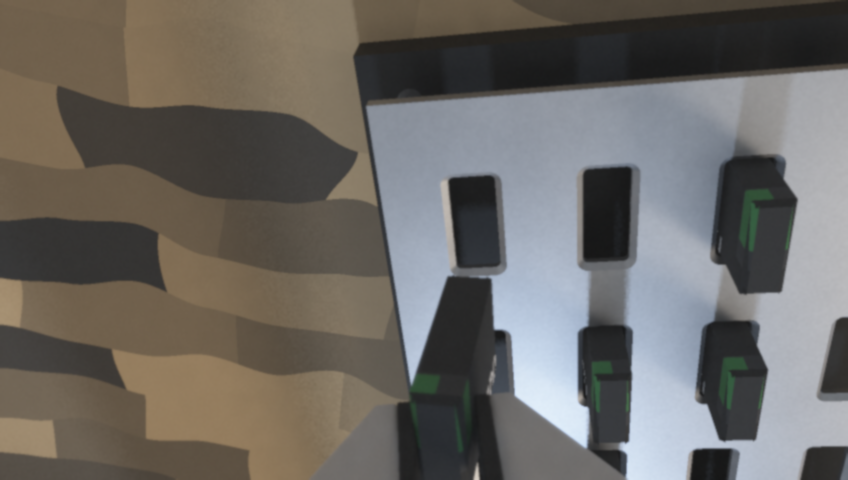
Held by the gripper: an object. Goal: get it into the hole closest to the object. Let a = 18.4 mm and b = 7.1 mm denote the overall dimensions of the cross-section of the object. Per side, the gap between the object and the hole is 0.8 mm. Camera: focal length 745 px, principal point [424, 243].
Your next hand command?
Tilt the object's rear end 8 degrees right, pivoting on its tip. Move the object 3.4 mm towards the camera. Then push it straight in.

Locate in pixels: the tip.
[473, 320]

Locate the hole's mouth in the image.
[474, 226]

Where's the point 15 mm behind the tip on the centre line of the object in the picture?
[457, 383]

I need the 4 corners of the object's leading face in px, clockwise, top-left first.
[450, 274], [490, 276], [494, 363], [457, 360]

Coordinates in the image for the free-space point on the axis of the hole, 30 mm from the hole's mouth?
[470, 328]

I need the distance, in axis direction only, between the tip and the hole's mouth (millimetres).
23.7

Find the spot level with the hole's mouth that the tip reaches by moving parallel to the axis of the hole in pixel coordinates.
[476, 242]
